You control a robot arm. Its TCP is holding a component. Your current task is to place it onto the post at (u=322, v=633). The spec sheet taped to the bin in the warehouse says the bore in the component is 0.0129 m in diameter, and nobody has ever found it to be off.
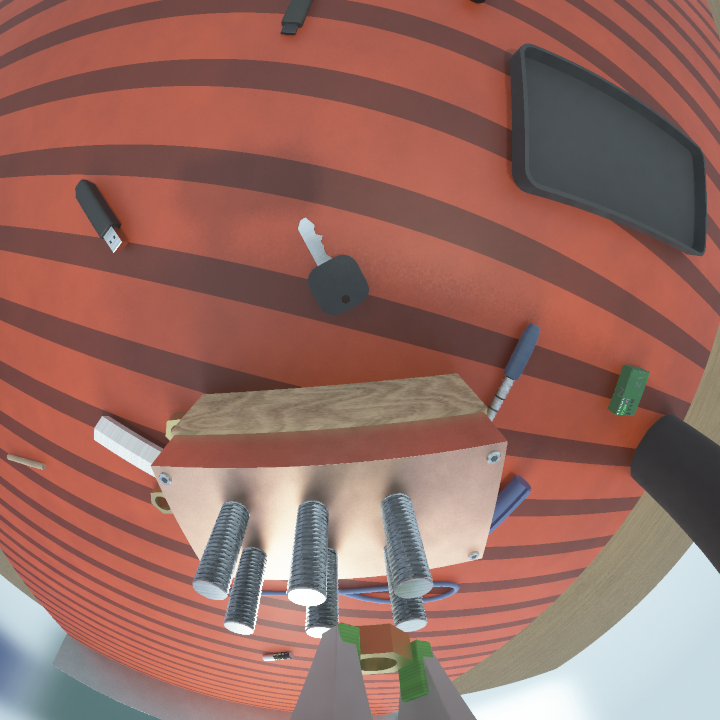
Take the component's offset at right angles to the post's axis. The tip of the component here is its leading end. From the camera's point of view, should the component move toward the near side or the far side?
Toward the far side.
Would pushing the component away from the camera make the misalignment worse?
No
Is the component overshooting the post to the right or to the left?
right
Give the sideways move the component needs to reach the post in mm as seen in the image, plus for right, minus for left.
-16 mm
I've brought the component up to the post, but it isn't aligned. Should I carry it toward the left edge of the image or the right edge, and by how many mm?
The left edge, 16 mm
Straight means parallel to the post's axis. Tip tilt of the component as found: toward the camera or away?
As found, the tip is tilted 2.9° away from the camera.
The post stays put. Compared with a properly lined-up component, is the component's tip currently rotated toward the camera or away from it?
The tip is rotated 2.9° away from the camera.
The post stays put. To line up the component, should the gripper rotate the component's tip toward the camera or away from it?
Rotate the tip 2.9° toward the camera.
